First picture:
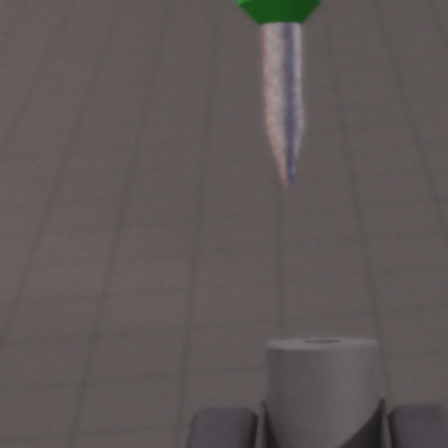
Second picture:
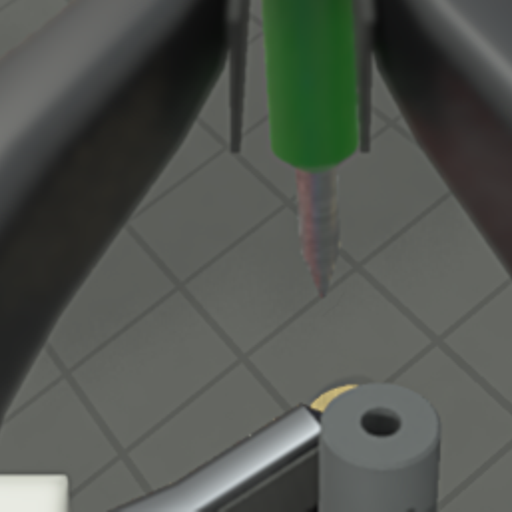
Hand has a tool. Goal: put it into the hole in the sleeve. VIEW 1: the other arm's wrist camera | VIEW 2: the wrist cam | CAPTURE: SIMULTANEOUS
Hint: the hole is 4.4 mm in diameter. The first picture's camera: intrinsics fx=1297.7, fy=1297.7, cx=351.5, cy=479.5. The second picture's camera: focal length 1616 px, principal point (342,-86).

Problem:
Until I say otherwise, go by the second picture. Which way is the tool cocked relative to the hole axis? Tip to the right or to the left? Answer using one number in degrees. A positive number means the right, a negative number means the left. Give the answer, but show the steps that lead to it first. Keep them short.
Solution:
Tip at (322,296)
30 mm back along its center line: (309,31)
If it were straight, that would be at (326,31)
The difference has a component of 17.0 px to the left
At about 10.95 px/mm, that's 17.0 / 10.95 = 1.6 mm
Its back end leans asin(1.6 / 30) = 3° that way, so its tip points to the right
Answer: 3

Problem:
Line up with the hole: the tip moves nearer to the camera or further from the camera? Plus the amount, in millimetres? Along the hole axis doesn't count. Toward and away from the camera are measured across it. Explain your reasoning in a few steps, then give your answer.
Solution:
The second picture: tip at (322,296), hole at (381,422)
The first picture: tip at (288,189), hole at (321,341)
Let g be the gap along the axis, d the offset away from the second picture's camera, and s the offset to the right in the second picture
s ≈ -6.2 mm
In the second picture it looks 11.7 mm out along the axis: 0.74 g + 0.68 d + 0.02 s = 11.7
In the first picture it looks 15.5 mm out along the axis: 1.0 g + 0.04 d + 0.06 s = 15.5
Solving: g = 15.9 mm, d = 0.1 mm
Answer: nearer, 0.1 mm

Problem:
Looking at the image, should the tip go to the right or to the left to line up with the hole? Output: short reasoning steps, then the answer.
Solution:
Tip at (322,296), hole at (381,422)
Gap along the axis ≈ 16.0 mm
Pushed straight in, it lands at (321,420)
Its miss has a component of 59.9 px to the left
Scale that way ≈ 9.68 px/mm
Offset = 59.9 / 9.68 = 6.2 mm
Answer: right
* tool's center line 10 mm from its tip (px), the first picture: (283,88)
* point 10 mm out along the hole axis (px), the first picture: (320,248)
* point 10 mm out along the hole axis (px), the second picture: (383,345)
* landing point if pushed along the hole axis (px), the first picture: (290,345)
